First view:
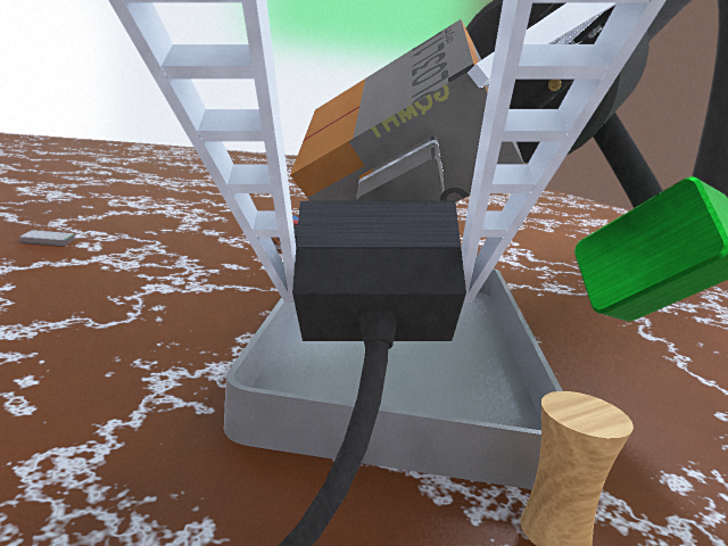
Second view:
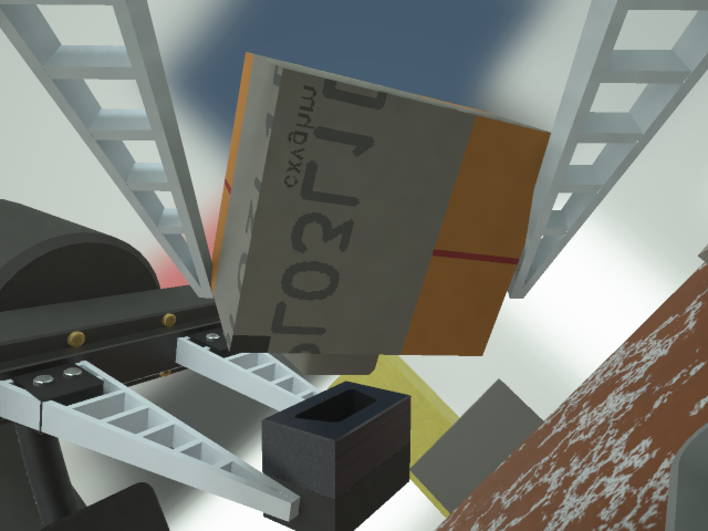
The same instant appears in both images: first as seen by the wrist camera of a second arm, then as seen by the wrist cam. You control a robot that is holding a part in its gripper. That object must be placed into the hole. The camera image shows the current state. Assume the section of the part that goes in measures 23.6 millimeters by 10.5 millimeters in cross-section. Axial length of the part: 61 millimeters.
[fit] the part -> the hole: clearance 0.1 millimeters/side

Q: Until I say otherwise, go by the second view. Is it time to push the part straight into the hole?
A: No. Tilt the part's rear end 13 degrees to the left and 15 degrees further from the camera, pivoting on its leading end. Twist it 33 degrees anticlockwise, as seen from its rear end. Move the part 0.22 cm to the right and 0.73 cm further from the camera. Then slide it straight in.
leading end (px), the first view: (404, 193)
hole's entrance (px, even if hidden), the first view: (376, 229)
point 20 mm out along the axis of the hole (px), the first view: (375, 166)
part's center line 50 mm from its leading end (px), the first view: (406, 117)
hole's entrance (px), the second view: (341, 406)
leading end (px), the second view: (332, 362)
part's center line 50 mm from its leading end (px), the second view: (389, 148)
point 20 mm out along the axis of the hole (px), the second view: (341, 326)
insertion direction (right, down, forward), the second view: [0.00, 0.99, 0.11]
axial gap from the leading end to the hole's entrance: 1.32 cm
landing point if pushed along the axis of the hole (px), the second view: (331, 417)
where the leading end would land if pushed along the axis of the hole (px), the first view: (406, 235)

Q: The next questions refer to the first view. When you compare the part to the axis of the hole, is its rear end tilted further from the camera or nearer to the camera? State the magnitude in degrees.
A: further, 20 degrees

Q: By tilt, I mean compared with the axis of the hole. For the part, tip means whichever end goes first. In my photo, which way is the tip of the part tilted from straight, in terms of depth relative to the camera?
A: Toward the camera
